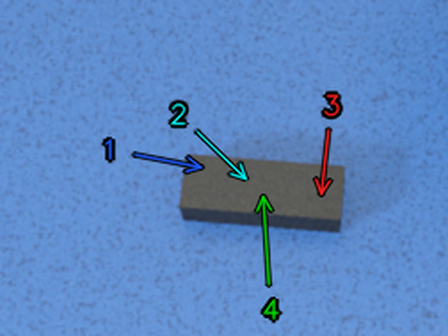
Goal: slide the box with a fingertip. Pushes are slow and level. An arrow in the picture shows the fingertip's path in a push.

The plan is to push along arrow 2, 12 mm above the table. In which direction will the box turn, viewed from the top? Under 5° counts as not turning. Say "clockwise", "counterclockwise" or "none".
counterclockwise
